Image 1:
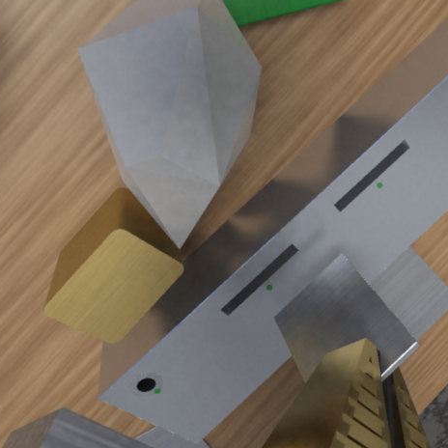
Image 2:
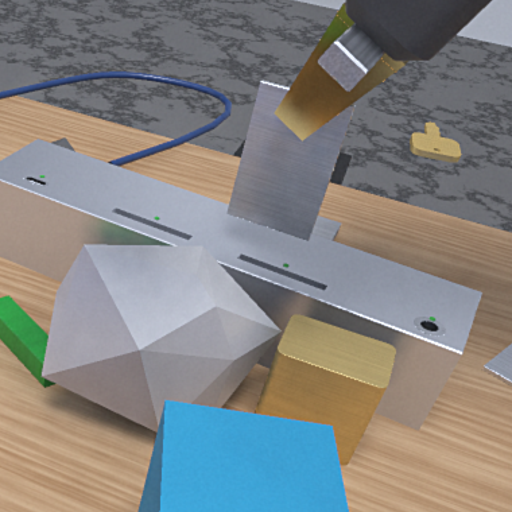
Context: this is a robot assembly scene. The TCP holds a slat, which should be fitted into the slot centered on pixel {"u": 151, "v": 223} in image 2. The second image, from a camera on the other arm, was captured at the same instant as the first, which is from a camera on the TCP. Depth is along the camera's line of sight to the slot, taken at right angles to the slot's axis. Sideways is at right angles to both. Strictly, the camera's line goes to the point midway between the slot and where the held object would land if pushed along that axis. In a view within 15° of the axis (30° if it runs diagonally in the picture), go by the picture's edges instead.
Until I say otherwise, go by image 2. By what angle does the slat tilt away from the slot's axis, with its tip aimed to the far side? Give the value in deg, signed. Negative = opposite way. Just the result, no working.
-2

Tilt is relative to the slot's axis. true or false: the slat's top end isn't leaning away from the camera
false

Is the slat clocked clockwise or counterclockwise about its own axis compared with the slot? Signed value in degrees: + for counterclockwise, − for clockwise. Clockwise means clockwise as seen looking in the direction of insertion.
0

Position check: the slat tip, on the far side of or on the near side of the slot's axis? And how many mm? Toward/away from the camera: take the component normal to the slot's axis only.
2.9 mm to the near side

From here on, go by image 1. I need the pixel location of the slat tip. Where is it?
[309, 286]

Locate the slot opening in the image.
[372, 176]

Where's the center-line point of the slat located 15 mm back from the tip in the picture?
[326, 312]

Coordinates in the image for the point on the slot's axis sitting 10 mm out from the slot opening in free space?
[385, 186]

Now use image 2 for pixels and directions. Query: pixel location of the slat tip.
[267, 226]

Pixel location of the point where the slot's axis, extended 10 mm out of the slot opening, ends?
[155, 199]

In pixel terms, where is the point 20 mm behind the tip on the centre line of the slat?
[283, 172]

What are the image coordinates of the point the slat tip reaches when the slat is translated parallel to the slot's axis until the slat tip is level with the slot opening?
[260, 250]

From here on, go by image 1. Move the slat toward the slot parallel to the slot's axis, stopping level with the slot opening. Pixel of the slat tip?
[300, 271]
